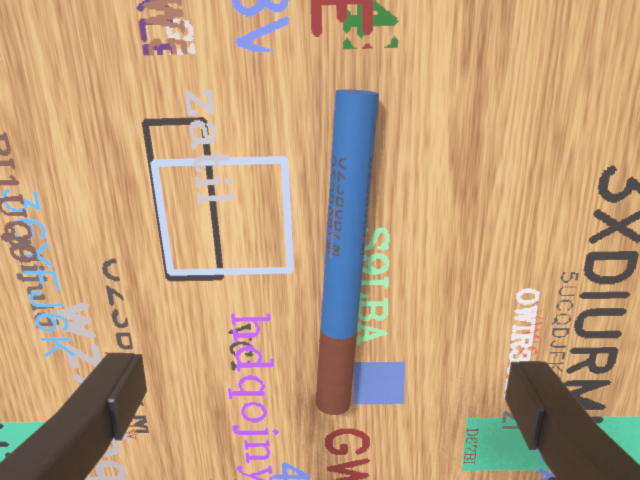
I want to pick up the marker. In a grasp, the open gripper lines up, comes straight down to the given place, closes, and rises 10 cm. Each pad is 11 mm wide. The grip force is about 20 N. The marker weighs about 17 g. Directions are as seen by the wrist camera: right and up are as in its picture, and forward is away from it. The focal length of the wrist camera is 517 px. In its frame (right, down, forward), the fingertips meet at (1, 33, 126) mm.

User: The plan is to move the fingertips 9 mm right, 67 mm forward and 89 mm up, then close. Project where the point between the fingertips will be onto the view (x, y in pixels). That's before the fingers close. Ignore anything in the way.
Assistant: (347, 90)

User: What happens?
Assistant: It's held firmly, and lifts cleanly.
